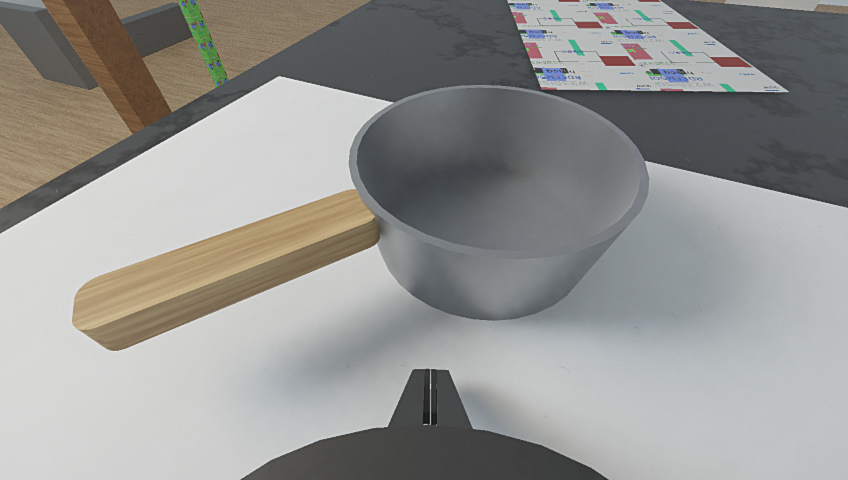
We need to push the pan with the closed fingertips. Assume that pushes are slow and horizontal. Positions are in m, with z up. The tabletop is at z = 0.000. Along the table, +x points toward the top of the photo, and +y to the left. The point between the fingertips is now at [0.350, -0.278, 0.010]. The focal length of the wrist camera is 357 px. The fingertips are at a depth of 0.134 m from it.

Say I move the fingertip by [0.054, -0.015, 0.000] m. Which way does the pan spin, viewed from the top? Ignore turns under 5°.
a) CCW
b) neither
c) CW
b

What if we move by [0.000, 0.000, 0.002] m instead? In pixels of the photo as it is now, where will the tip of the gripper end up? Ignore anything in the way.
[430, 371]
